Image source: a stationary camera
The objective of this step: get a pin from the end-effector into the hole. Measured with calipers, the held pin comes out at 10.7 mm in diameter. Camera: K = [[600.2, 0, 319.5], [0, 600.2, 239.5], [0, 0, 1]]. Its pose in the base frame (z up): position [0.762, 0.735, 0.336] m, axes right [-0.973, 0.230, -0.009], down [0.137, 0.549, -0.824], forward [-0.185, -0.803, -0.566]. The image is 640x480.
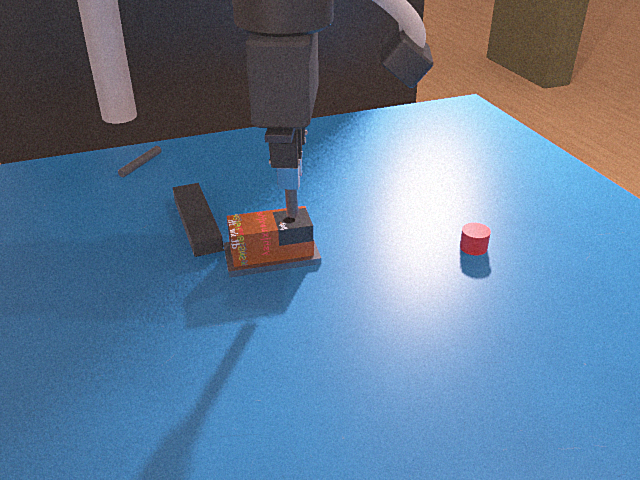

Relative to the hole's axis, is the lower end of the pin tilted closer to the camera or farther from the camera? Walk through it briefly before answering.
If it were straight, the pin would be seen about 58° from end-on
It's seen about 41° from end-on
Its tail end leans 58 - 41 = 17° closer to the camera, so its lower end points farther from the camera
So: Farther

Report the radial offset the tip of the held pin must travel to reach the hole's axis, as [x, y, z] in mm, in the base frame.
[2.9, -3.9, 0.0]

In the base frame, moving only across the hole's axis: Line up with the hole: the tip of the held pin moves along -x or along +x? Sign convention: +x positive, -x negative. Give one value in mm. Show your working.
Move right ≈ -3.6 mm, along [-0.99, 0.17, 0.00]
Move farther from the camera ≈ 3.4 mm, along [-0.17, -0.99, 0.00]
x: -3.6 × -0.99 + 3.4 × -0.17 = 3.0 mm
So: 3.0

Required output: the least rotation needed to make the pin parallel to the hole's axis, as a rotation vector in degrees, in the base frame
[17, -4, 0]

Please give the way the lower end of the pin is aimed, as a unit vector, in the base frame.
[-0.07, -0.29, -0.95]

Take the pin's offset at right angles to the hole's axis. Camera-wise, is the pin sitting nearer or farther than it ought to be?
nearer

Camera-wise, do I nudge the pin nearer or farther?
farther

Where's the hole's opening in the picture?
[289, 219]

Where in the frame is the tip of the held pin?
[292, 213]

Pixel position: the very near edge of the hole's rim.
[289, 223]

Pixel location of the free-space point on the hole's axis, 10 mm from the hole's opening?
[288, 210]

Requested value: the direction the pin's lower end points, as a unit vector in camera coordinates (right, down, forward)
[0.01, 0.62, 0.79]

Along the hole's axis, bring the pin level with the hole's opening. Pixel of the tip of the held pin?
[293, 221]
